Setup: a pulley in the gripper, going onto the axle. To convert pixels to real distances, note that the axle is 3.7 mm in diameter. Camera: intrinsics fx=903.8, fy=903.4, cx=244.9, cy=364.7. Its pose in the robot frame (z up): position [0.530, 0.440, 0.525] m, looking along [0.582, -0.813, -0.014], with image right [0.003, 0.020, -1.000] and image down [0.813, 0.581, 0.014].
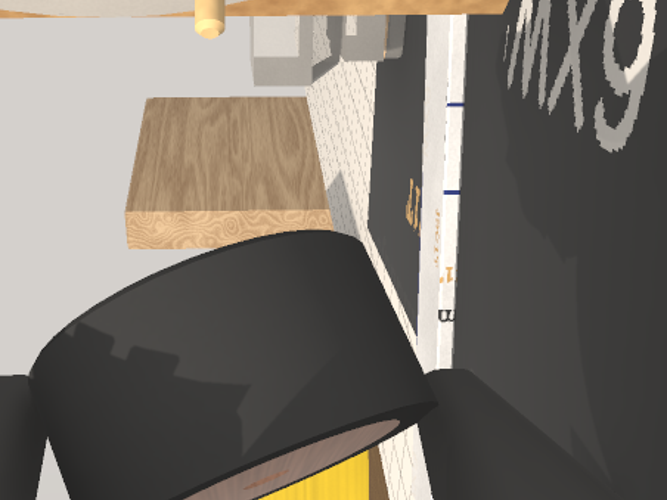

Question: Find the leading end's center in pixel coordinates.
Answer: [198, 318]
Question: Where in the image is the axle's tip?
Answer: [209, 33]
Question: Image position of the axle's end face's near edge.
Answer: [209, 28]
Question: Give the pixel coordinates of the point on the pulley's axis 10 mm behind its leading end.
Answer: [233, 400]
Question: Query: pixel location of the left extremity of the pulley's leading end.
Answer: [29, 383]
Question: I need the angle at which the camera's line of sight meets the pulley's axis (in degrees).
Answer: 73°
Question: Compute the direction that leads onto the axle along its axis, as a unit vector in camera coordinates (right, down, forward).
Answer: [-0.02, -0.97, 0.23]
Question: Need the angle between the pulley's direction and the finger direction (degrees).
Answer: 43°
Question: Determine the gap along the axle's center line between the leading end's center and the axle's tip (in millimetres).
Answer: 36.1 mm
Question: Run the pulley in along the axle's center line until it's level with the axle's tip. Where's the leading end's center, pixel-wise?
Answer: [197, 29]
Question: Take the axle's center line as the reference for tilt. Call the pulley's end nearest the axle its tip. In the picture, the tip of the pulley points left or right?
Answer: left
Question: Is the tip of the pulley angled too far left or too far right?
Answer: Too far left
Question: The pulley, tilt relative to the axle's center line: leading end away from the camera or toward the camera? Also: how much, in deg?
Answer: Away, 1°
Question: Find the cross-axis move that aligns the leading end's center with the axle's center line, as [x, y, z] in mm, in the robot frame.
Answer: [0.7, -0.6, -1.5]
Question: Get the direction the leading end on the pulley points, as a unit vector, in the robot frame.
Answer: [-0.60, -0.71, 0.37]
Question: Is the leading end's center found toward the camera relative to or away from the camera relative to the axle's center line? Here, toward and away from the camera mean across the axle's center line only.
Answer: Toward
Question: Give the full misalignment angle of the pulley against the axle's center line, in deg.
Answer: 21°
